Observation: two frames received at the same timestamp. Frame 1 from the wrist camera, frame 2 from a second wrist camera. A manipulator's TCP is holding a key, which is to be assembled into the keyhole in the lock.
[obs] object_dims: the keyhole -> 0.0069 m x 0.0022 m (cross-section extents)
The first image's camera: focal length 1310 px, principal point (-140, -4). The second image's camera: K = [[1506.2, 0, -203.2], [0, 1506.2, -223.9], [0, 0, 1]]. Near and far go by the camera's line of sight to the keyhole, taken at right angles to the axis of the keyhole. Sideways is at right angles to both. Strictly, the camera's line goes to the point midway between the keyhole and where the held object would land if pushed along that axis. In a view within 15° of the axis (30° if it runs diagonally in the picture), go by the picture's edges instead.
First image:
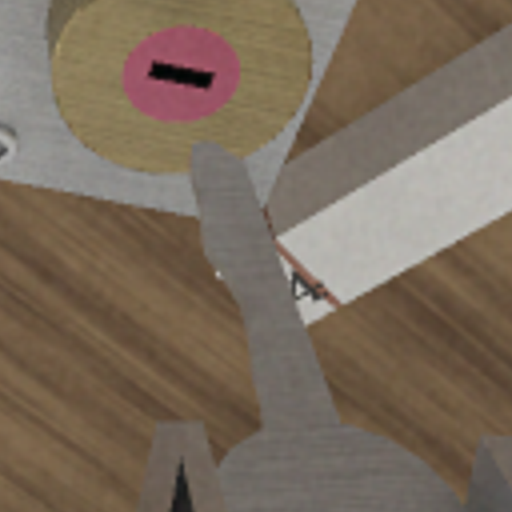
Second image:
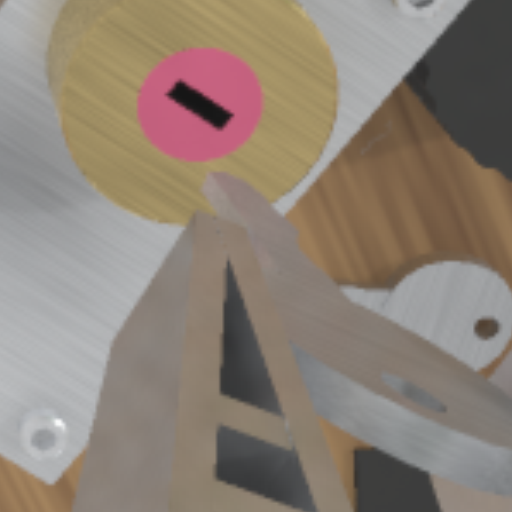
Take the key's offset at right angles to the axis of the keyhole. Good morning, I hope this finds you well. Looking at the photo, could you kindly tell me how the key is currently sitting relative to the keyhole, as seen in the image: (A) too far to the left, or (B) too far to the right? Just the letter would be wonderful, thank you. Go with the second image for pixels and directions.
A
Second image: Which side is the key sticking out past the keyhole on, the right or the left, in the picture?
left
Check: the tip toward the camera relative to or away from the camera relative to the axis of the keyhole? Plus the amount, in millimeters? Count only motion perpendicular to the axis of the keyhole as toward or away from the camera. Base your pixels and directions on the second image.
Away, 0.6 mm
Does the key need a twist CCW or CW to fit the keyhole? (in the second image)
It needs an 11.8° twist CW.
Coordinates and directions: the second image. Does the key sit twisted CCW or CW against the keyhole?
It sits twisted 11.8° CCW.
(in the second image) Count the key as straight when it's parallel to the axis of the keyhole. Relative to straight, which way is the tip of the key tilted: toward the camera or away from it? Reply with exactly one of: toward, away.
away
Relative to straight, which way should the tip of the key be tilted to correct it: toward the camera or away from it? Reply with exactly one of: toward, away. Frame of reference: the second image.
toward
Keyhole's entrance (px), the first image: (180, 75)
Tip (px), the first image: (202, 147)
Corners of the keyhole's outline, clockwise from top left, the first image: (152, 60), (215, 73), (208, 89), (146, 77)
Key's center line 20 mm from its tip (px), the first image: (260, 320)
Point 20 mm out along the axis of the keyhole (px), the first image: (209, 193)
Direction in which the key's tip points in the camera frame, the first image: [-0.06, -0.67, 0.74]
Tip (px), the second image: (231, 185)
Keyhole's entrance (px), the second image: (199, 104)
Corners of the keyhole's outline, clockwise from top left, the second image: (179, 78), (234, 114), (220, 131), (165, 95)
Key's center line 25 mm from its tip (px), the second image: (305, 283)
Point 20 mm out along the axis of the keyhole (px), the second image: (254, 211)
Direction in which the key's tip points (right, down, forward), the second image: [0.07, -0.02, 1.00]
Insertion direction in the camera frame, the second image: [0.02, -0.25, 0.97]
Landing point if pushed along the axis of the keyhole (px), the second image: (195, 112)
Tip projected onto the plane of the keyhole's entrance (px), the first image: (182, 68)
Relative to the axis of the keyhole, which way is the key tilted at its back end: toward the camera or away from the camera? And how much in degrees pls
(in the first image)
Away, 13.2°
